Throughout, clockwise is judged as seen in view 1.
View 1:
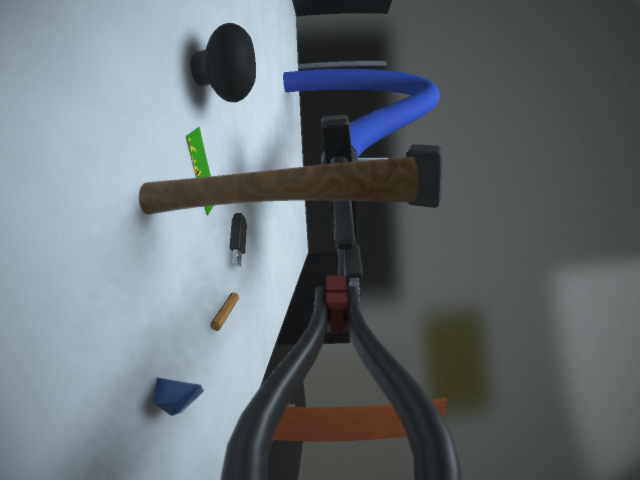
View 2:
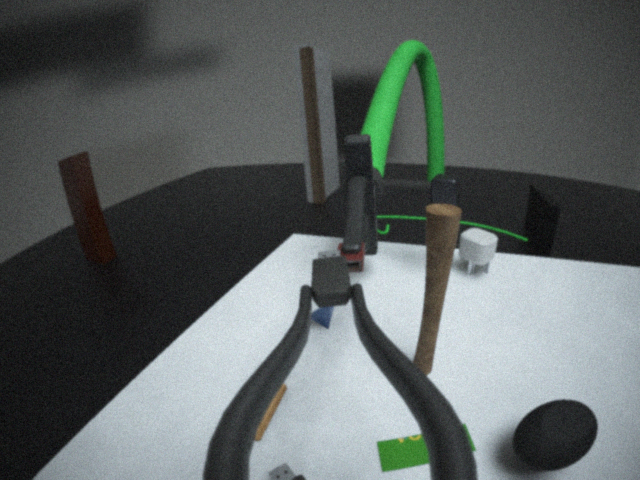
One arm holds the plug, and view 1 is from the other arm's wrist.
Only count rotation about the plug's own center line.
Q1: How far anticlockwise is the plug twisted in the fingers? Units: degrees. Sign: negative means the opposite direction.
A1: -5
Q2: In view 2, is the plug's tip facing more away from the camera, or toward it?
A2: away
